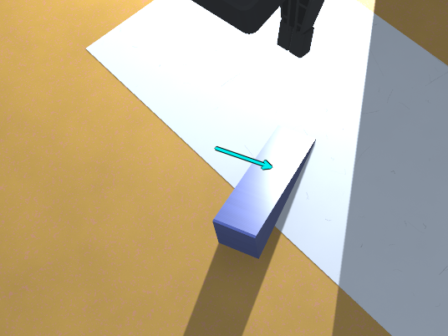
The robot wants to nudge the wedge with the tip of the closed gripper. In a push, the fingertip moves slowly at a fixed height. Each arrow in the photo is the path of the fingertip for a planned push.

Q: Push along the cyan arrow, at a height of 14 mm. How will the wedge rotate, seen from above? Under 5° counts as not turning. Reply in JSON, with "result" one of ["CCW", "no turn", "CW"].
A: {"result": "CW"}
